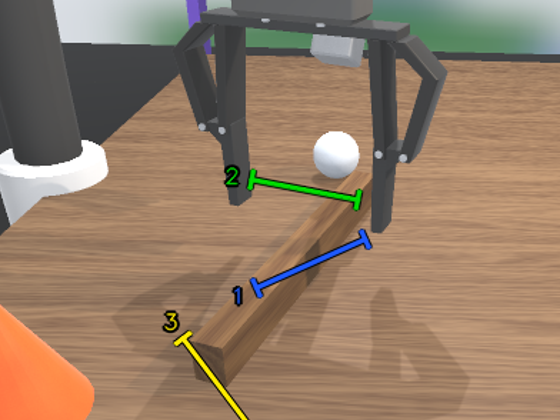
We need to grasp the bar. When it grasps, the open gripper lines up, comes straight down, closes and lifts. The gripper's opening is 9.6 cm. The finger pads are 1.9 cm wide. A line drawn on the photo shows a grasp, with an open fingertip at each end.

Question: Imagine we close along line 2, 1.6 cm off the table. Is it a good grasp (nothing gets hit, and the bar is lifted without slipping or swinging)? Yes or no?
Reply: No
